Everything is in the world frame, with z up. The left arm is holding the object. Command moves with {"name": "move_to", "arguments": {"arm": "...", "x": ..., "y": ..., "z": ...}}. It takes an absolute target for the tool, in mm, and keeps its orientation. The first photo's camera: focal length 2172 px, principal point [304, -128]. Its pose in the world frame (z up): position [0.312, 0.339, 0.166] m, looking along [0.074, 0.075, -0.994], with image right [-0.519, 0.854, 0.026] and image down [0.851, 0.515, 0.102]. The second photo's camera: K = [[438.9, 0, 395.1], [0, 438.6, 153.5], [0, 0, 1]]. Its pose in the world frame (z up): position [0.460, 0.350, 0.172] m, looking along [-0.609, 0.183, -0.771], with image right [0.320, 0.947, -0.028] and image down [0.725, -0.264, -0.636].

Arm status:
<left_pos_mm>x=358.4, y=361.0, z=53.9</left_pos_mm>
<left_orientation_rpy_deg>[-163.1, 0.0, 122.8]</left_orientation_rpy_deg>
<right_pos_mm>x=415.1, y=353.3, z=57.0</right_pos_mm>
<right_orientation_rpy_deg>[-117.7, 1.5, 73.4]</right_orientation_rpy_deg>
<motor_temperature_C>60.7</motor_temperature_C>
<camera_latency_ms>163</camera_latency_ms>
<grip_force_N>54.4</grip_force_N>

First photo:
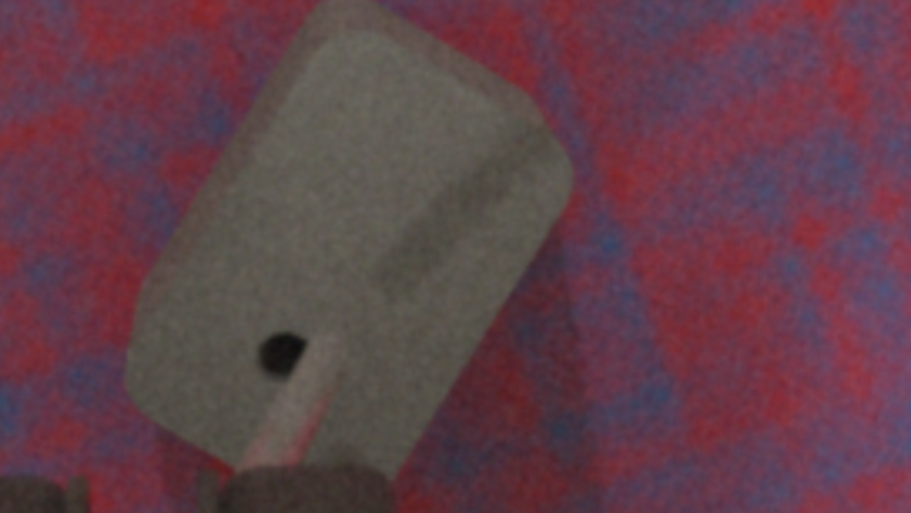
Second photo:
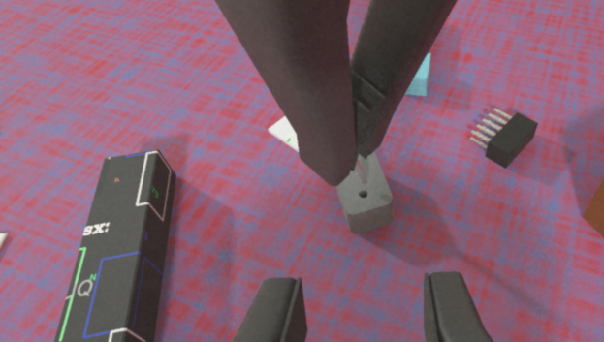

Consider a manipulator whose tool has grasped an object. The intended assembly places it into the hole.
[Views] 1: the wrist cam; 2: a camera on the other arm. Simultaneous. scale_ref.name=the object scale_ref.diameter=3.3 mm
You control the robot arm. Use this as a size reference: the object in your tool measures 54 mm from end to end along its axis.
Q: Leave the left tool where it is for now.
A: {"name": "move_to", "arguments": {"arm": "left", "x": 358.4, "y": 361.0, "z": 53.9}}
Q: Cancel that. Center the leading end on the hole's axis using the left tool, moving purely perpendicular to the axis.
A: {"name": "move_to", "arguments": {"arm": "left", "x": 361.7, "y": 359.4, "z": 53.9}}
